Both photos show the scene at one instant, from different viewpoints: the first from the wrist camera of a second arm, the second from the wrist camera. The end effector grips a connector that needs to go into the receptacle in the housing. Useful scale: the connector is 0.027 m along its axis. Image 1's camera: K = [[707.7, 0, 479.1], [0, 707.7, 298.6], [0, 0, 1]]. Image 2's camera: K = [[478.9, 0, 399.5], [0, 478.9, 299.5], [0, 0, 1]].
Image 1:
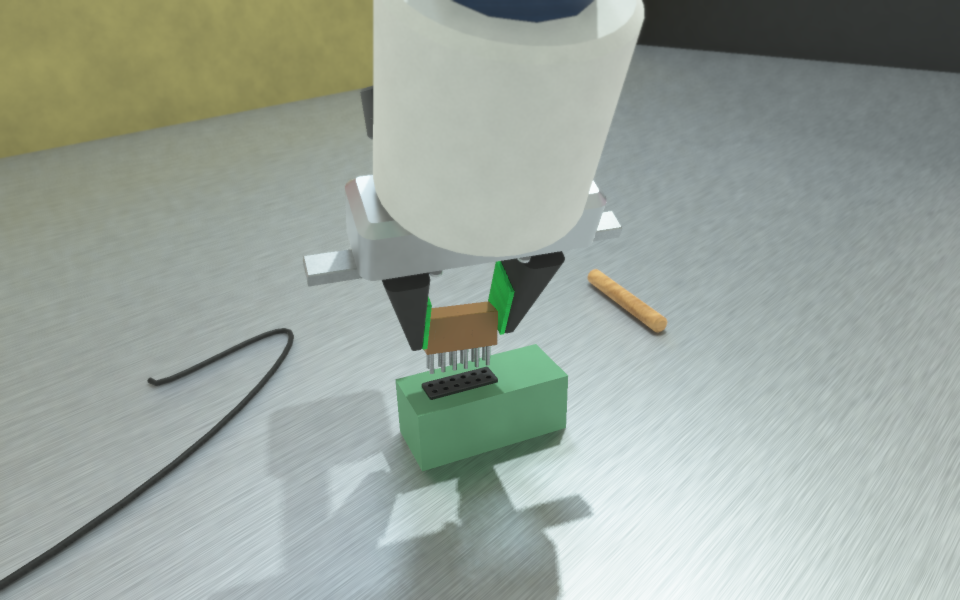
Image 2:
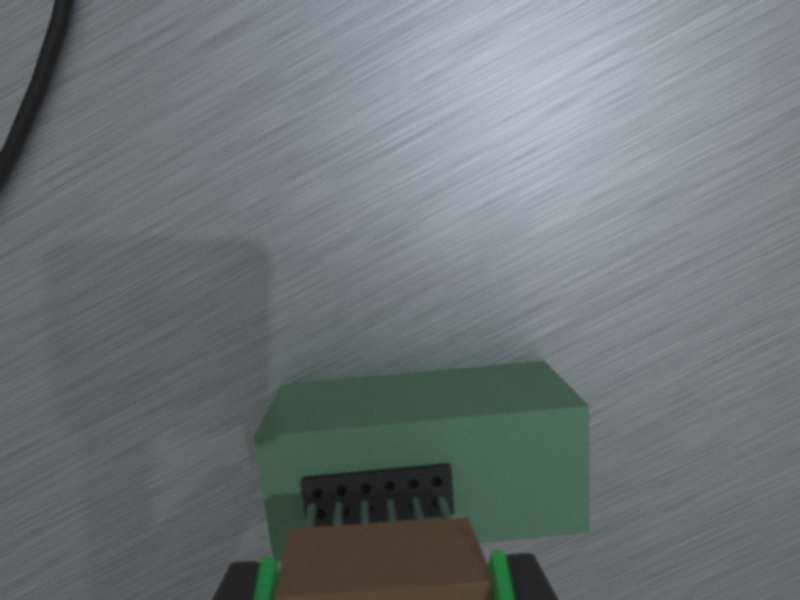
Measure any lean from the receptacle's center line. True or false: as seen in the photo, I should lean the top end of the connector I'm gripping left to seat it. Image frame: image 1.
True
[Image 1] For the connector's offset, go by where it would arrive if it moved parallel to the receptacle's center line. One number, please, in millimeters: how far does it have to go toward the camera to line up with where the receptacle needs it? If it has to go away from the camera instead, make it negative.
+0.9 mm
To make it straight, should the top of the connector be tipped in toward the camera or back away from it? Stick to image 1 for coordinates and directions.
It should be tipped 5 degrees in toward the camera.
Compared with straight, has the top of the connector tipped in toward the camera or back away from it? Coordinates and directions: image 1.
It has tipped 5 degrees back away from the camera.
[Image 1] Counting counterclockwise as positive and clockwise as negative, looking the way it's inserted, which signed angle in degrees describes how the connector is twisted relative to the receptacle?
-5°
